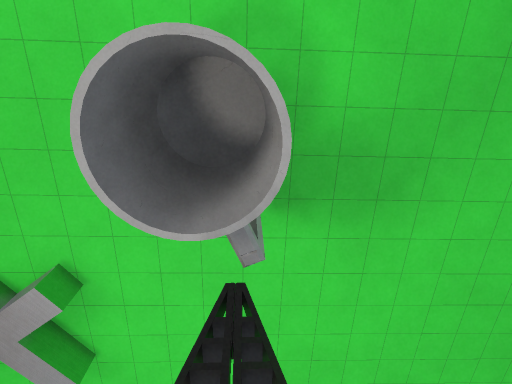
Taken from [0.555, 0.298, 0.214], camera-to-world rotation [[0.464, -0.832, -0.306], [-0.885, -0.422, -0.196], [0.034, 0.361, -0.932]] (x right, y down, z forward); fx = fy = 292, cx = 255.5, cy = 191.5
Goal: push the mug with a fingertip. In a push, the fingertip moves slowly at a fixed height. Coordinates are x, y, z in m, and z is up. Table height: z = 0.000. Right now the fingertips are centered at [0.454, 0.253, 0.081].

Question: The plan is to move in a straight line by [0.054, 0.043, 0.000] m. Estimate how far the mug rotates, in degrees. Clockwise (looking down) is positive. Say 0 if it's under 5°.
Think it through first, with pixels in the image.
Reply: The push goes from [235, 290] to [204, 174].
In the image, it goes mostly up.
The center of mass is at [208, 133]. Projected to the push's height, it's at [199, 147].
The push's line passes through the center of mass.
Pushing up, through the center of mass, slides it with almost no turn.
Answer: 0
